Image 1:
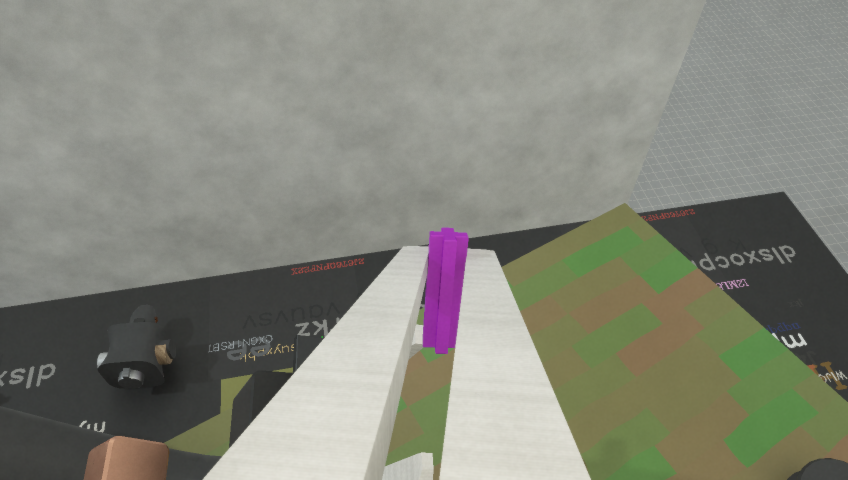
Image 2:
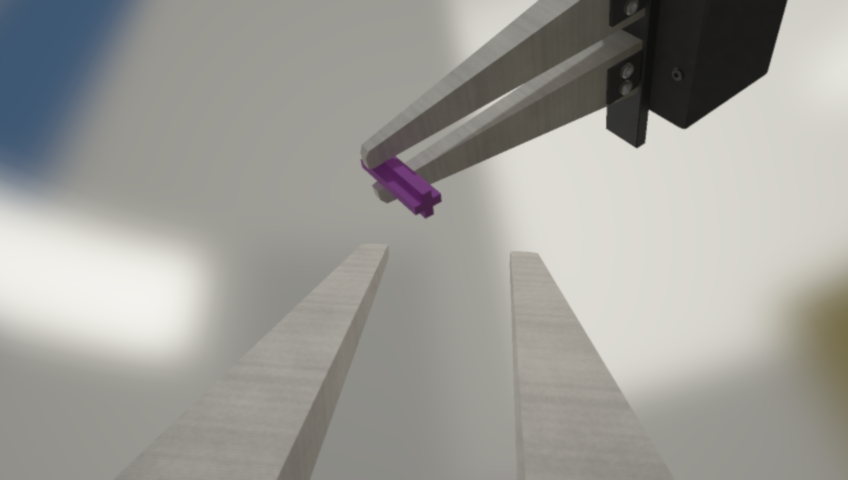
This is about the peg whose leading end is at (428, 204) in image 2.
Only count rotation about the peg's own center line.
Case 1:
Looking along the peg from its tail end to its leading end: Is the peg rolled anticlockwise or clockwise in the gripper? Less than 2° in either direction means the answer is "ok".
Anticlockwise
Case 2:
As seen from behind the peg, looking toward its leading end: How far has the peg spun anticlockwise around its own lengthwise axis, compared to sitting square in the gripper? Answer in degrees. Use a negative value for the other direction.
9
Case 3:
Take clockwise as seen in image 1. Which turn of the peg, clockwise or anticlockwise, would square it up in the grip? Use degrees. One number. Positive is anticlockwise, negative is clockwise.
-9
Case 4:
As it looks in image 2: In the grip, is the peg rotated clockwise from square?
Yes
